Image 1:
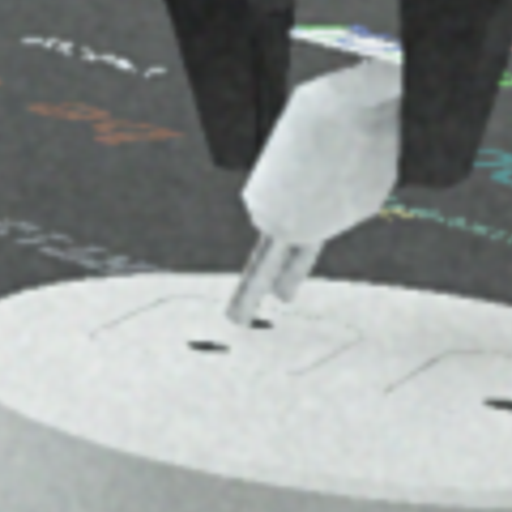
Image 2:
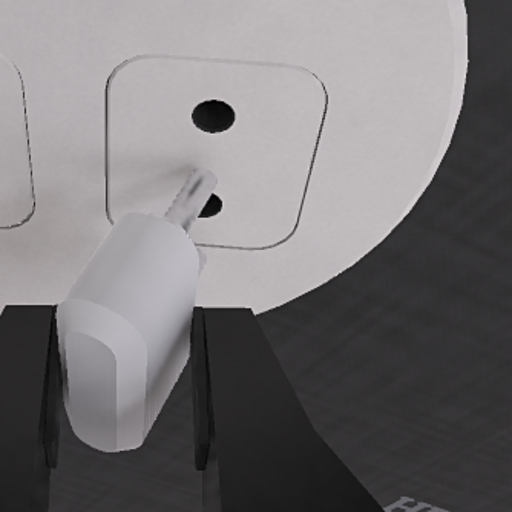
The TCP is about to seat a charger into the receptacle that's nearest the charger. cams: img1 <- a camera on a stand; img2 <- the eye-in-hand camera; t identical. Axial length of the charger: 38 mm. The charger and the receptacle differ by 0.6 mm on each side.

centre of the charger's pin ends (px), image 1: [257, 308]
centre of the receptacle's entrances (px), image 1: [231, 334]
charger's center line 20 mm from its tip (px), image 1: [318, 191]
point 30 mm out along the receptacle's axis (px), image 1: [254, 129]
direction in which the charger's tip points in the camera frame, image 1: [-0.44, 0.81, 0.39]
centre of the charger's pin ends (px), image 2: [201, 217]
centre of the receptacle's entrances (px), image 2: [207, 163]
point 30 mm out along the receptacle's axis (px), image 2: [198, 318]
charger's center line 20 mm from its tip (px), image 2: [148, 304]
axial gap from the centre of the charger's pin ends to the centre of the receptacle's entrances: 2.0 mm
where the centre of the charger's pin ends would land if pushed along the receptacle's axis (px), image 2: [202, 208]
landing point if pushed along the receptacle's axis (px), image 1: [256, 322]
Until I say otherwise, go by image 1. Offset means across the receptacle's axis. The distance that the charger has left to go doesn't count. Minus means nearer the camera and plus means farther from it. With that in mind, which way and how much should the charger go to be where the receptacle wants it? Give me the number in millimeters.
-9.8 mm
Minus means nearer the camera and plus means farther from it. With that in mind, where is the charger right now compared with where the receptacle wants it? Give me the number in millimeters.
+9.8 mm
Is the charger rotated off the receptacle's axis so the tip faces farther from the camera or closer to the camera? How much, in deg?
7° farther
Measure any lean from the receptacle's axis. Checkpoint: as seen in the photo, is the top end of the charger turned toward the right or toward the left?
right
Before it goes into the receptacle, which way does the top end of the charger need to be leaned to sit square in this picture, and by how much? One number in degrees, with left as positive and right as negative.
20°
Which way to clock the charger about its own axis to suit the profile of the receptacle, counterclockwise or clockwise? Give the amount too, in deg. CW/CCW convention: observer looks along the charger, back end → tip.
1° clockwise
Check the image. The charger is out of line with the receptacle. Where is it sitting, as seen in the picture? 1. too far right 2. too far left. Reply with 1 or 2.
1
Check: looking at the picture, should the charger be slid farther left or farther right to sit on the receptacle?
Farther left
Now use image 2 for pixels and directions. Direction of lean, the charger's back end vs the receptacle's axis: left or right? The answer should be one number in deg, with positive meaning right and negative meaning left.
-21
